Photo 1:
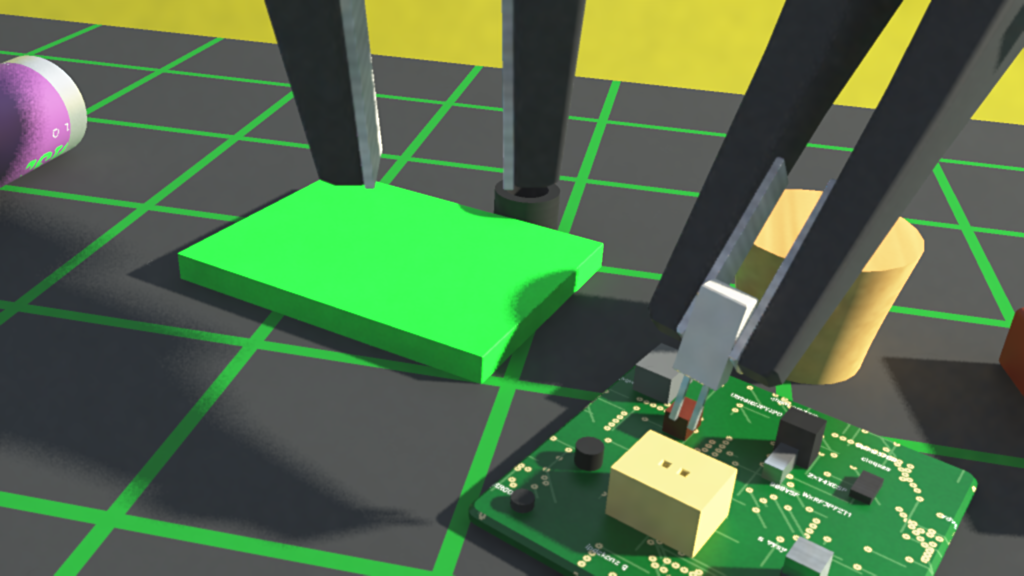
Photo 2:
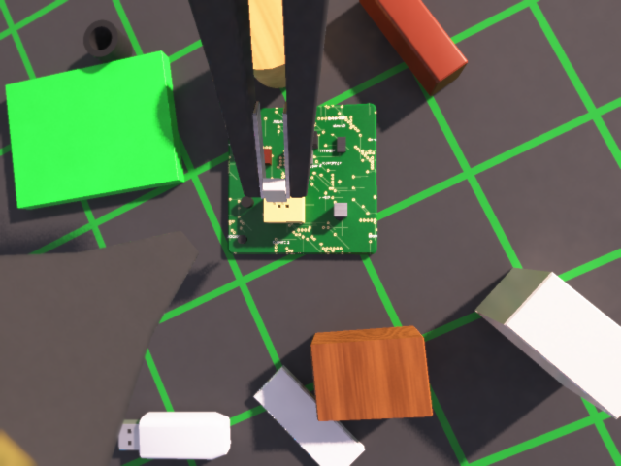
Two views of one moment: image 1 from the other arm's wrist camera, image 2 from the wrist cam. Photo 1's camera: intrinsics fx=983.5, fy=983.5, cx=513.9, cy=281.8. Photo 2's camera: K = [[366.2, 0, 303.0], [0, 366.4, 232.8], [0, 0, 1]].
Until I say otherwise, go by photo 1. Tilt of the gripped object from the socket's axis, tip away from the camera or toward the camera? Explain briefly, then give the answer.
If it were straight, the gripped object would be seen about 54° from end-on
It's seen about 60° from end-on
Its tail end leans 60 - 54 = 6° away from the camera, so its tip points toward the camera
Answer: Toward
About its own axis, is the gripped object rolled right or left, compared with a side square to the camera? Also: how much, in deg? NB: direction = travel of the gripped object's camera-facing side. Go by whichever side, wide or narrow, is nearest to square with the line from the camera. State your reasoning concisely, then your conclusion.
Across its tip, its midline runs from [670, 416] to [694, 429]
Square to the camera, that would run from [669, 418] to [695, 428]
So it's rolled about 17° left
Answer: Left, 17°
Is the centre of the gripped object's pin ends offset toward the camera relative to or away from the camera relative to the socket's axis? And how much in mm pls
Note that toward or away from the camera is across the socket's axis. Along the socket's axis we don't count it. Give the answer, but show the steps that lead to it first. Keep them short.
Photo 1: tip at [682, 423], socket at [674, 468]
Photo 2: tip at [278, 203], socket at [282, 206]
Let g be the gap along the axis, d the offset away from photo 1's camera, and s the offset to the right in photo 1
s ≈ 0.0 mm
In photo 1 it looks 7.5 mm out along the axis: 0.79 g + 0.62 d = 7.5
In photo 2 it looks 2.0 mm out along the axis: 0.21 g + 0.8 d - 0.56 s = 2.0
Solving: g = 9.5 mm, d = 0.0 mm
Answer: 0.0 mm
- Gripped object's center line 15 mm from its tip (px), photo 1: [710, 346]
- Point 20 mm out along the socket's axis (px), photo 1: [690, 370]
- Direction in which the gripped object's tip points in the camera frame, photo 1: [-0.23, 0.88, 0.42]
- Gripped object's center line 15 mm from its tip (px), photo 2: [275, 192]
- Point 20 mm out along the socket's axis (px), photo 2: [273, 200]
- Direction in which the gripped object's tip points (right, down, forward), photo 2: [0.01, 0.19, 0.98]
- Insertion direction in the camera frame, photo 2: [0.12, 0.04, 0.99]
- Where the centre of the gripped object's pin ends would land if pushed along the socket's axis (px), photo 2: [282, 206]
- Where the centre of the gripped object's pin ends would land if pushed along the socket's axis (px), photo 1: [674, 468]
